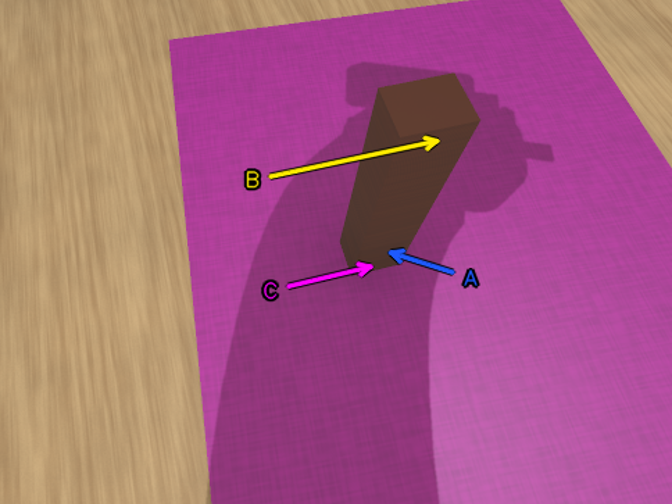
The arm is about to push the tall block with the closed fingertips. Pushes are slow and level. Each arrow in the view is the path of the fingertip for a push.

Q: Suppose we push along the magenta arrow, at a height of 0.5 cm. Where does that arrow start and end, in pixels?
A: From (288, 286) to (370, 266)

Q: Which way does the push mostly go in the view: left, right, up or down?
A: right

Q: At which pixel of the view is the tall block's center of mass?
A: (391, 197)

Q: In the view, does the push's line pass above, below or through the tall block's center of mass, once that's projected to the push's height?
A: Below it

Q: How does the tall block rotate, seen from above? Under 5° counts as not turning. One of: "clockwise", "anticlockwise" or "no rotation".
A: anticlockwise
